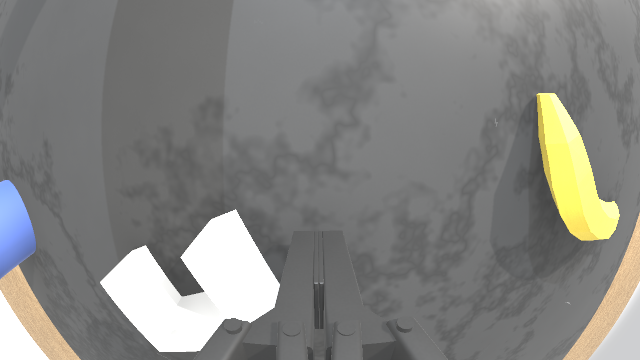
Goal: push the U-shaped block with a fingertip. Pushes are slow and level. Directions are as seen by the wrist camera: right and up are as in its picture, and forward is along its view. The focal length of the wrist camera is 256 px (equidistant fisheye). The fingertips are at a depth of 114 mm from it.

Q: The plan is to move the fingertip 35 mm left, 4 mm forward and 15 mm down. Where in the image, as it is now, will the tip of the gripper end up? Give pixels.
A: (247, 276)

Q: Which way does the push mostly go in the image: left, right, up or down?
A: left

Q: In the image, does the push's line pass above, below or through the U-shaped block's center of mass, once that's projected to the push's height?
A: Through it

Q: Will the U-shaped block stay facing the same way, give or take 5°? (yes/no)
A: yes

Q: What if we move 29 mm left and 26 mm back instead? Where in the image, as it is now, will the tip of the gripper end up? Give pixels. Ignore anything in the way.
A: (240, 270)
